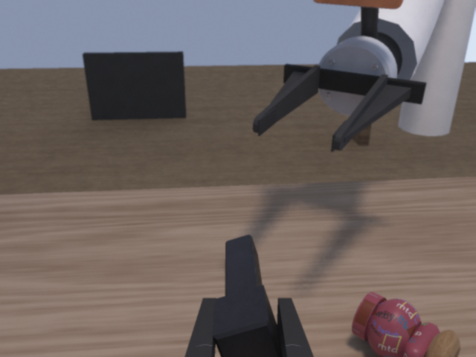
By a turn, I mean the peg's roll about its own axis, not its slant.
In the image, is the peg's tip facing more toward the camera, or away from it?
away

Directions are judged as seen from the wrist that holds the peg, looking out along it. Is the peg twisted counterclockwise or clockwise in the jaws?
counterclockwise
